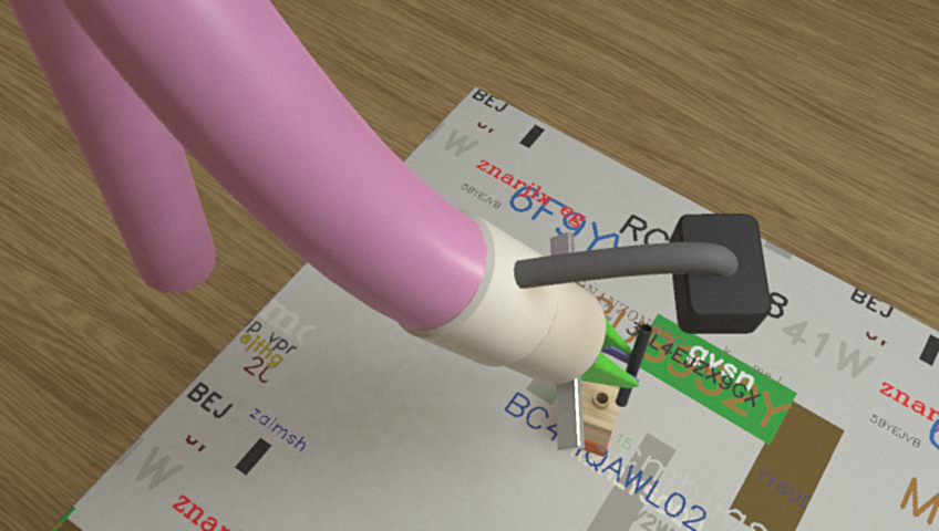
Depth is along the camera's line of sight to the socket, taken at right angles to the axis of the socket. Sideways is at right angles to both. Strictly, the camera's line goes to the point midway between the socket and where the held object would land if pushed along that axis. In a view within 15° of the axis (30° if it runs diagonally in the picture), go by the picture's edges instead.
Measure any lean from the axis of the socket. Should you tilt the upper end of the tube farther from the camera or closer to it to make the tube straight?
closer
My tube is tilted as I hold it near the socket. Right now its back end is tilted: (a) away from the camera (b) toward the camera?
a
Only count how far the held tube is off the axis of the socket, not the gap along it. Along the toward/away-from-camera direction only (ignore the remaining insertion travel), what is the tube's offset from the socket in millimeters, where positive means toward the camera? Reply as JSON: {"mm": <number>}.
{"mm": 4.9}
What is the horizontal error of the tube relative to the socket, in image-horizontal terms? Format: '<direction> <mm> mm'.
right 12.5 mm
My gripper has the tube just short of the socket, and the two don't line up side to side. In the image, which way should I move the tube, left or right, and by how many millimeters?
Left, 12.5 mm
